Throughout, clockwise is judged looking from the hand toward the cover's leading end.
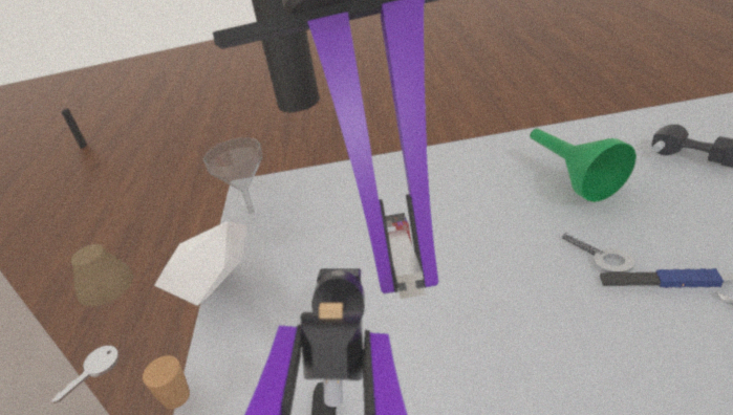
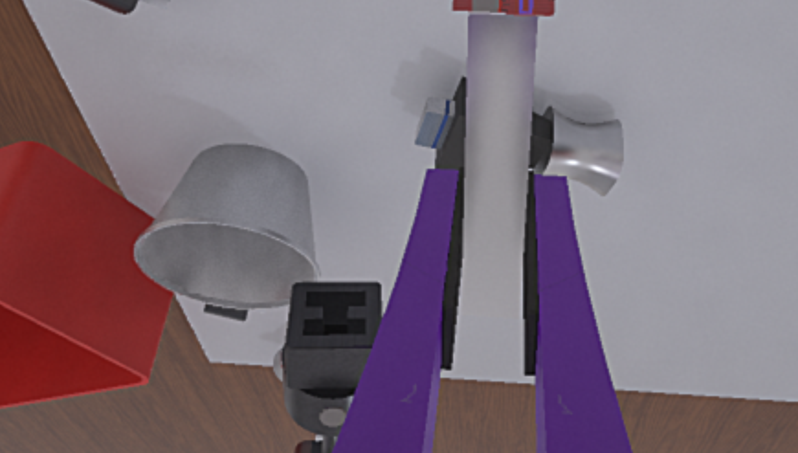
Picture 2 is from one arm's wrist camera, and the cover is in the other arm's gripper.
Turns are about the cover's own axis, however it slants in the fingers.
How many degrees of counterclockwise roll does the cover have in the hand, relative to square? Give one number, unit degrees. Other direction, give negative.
5
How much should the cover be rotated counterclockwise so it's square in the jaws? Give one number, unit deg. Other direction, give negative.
-5
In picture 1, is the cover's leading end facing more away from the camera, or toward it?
away
